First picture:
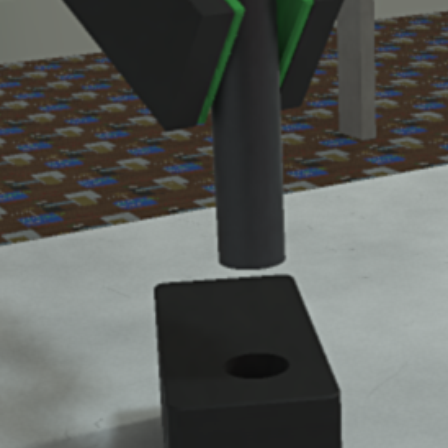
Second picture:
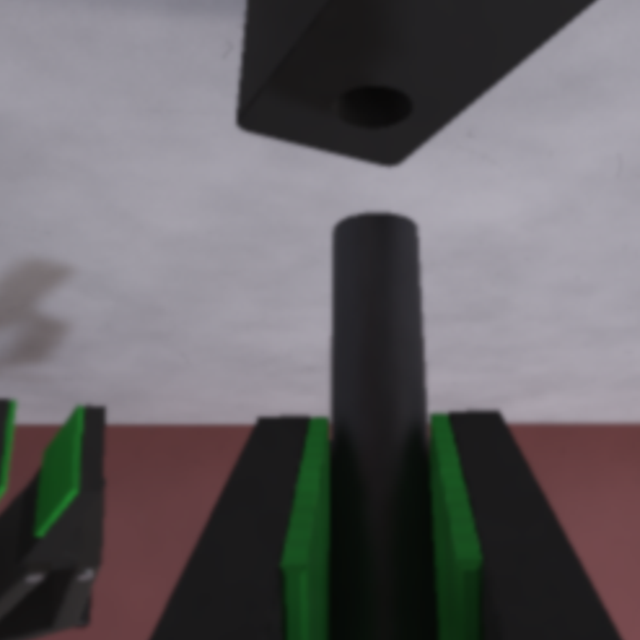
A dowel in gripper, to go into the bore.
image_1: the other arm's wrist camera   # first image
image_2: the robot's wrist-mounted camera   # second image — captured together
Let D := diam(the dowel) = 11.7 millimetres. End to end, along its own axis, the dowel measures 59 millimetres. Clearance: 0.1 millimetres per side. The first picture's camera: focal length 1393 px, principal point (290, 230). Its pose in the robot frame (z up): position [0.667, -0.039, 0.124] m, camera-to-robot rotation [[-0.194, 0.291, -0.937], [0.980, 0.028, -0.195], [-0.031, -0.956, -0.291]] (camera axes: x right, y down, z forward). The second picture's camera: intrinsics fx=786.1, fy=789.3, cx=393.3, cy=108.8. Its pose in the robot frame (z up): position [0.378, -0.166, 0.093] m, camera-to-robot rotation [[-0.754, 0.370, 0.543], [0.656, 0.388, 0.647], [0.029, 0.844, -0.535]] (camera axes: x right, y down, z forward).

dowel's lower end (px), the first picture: (252, 259)
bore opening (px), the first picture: (256, 365)
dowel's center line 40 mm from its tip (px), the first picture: (242, 27)
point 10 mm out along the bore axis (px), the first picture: (254, 312)
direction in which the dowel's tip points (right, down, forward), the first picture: [0.03, 0.96, 0.28]
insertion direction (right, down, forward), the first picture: [0.03, 0.96, 0.29]
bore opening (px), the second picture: (373, 107)
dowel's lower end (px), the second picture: (375, 230)
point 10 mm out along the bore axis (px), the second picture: (374, 167)
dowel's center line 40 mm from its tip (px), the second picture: (382, 573)
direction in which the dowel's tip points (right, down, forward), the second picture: [-0.03, -0.84, 0.54]
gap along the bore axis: 19.6 mm
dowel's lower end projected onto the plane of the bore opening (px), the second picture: (373, 107)
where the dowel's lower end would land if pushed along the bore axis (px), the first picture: (256, 365)

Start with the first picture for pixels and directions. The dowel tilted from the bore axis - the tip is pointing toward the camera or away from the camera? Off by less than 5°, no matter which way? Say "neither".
neither
